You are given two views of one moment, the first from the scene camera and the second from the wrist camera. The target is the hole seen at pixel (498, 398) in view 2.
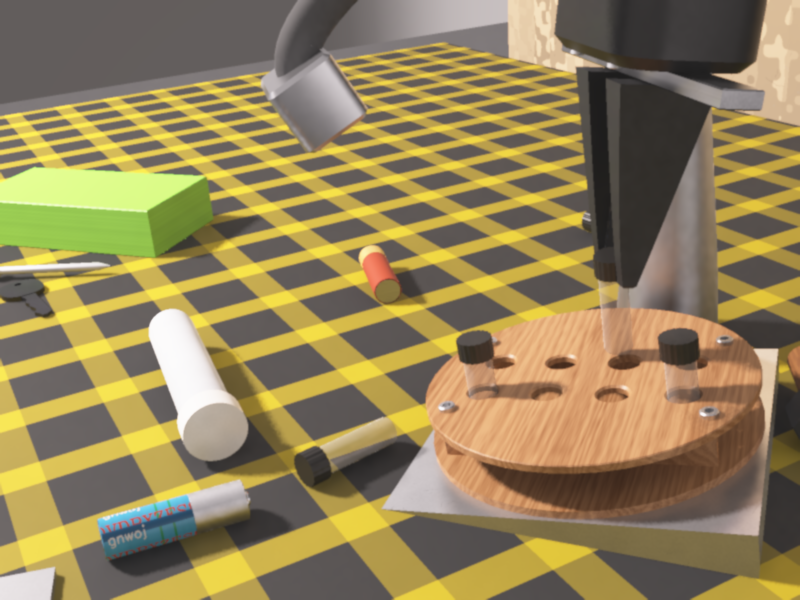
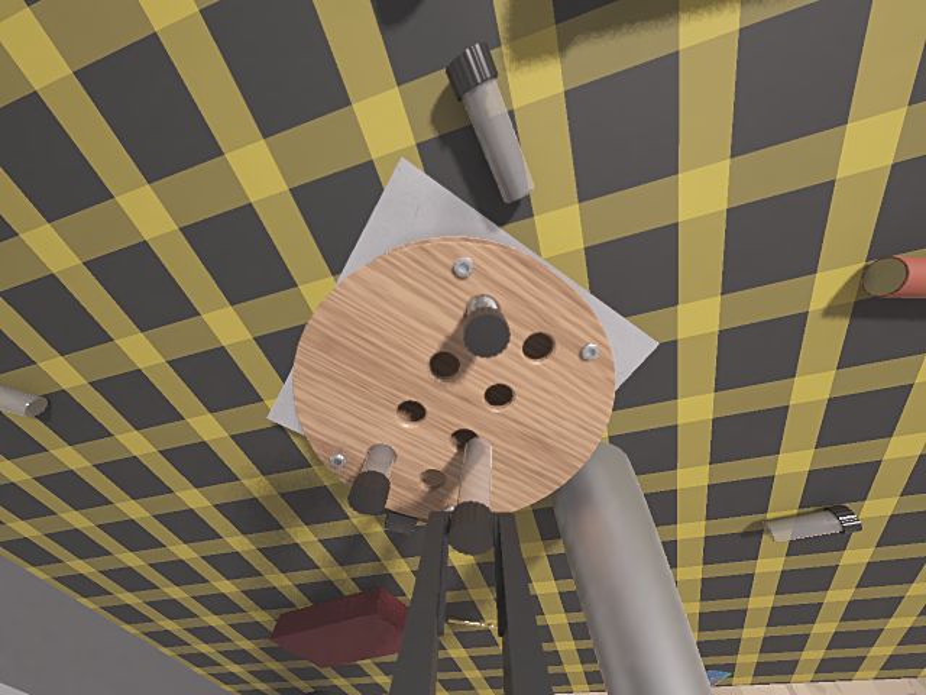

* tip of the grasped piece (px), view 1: (618, 348)
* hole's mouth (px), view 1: (561, 361)
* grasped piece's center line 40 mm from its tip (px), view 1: (611, 255)
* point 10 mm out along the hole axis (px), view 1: (558, 338)
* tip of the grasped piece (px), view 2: (478, 447)
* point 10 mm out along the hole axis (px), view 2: (501, 412)
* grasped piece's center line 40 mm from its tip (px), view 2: (470, 539)
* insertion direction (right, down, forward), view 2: [-0.03, -0.39, 0.92]
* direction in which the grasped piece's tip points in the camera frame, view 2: [0.08, -0.39, 0.92]
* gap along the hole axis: 3.2 mm
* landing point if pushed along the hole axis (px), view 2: (478, 442)
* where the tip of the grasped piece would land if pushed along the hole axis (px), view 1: (619, 355)
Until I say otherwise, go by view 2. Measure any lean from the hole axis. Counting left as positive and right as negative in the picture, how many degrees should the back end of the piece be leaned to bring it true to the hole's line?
-6°
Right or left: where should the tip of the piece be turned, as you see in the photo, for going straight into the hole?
left
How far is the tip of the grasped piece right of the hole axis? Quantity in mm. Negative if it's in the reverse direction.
-10.2
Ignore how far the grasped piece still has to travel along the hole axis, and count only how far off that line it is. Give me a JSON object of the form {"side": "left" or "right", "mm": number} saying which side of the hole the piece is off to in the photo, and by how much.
{"side": "left", "mm": 10.2}
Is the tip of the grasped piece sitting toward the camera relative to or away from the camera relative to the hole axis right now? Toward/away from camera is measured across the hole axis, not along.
away
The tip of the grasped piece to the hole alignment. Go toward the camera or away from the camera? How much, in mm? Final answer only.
toward, 19.8 mm
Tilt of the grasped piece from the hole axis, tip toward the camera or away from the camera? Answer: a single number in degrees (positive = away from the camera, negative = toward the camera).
1
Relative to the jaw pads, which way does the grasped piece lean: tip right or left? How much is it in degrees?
right, 5°
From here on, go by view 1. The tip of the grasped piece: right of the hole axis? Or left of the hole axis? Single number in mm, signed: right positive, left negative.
22.3
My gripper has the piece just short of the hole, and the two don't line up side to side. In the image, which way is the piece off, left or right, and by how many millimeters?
Right, 22.3 mm
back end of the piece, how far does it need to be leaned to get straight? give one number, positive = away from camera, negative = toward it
+6°
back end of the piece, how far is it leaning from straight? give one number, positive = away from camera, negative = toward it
-6°
